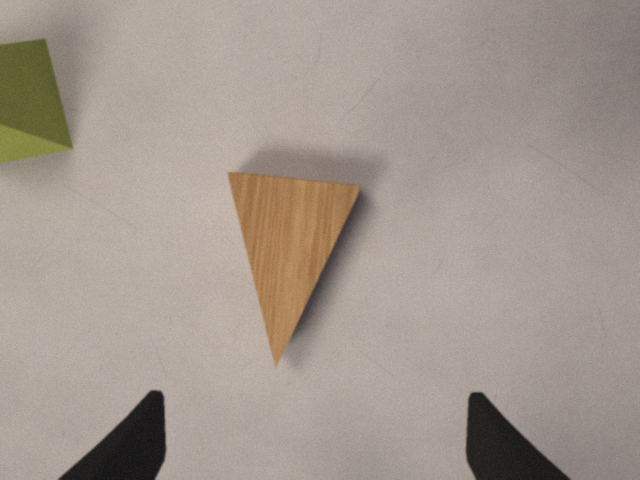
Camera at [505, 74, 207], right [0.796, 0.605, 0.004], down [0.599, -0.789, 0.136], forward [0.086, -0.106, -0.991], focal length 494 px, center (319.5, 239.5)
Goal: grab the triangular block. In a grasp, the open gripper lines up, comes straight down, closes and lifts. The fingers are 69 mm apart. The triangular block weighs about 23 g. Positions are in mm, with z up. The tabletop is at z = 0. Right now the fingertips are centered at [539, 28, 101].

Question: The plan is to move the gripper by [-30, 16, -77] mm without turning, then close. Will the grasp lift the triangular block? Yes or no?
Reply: No

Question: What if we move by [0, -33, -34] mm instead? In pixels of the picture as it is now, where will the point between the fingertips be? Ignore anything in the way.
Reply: [251, 448]

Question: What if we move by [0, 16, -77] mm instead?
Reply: [343, 289]

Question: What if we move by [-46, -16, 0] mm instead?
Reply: [110, 362]

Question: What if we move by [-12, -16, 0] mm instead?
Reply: [234, 447]

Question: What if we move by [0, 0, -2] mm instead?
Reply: [316, 420]

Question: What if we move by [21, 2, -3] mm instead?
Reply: [392, 462]

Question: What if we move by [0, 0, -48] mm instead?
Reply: [316, 349]

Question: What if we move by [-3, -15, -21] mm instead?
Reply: [274, 420]
